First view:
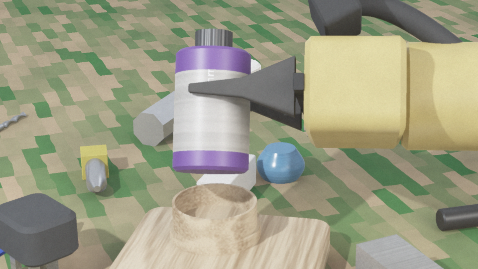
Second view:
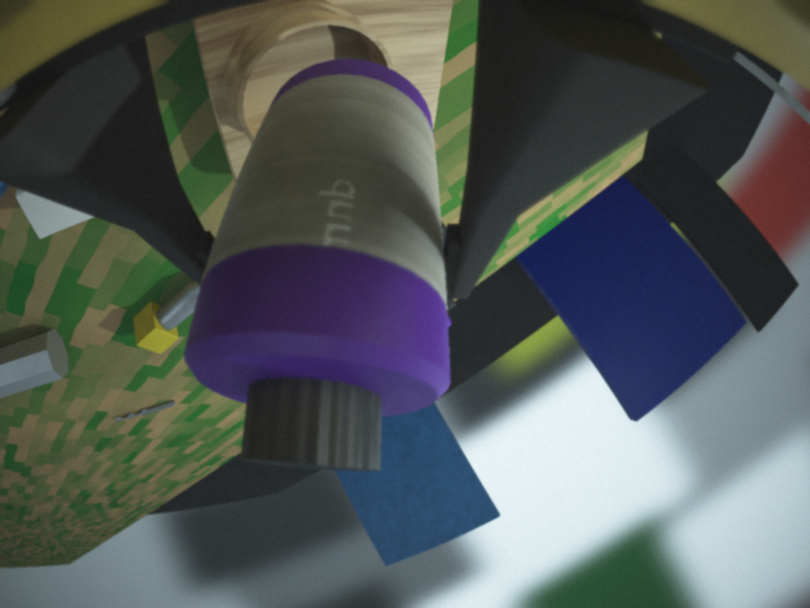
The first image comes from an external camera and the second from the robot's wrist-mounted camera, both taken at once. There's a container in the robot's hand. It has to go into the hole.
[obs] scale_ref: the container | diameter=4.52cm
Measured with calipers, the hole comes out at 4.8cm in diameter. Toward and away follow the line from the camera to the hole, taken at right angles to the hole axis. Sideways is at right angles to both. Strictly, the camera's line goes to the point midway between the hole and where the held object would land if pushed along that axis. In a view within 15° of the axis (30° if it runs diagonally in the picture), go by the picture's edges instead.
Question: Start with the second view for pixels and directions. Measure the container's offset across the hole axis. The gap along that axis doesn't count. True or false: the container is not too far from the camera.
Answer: False
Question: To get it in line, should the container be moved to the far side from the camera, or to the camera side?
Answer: To the camera side, 2.3 mm.
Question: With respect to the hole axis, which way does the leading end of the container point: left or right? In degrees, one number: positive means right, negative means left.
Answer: 26
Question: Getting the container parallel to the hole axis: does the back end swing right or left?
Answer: right
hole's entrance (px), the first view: [214, 200]
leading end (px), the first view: [210, 172]
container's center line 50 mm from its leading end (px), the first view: [212, 88]
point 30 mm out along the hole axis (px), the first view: [213, 154]
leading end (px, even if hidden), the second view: [349, 128]
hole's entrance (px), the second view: [320, 97]
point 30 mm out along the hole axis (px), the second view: [357, 143]
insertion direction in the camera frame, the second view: [-0.47, -0.77, 0.43]
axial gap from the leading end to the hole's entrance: 19.8 mm
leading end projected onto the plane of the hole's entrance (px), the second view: [326, 100]
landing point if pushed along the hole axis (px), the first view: [211, 202]
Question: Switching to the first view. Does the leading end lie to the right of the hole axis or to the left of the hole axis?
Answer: left
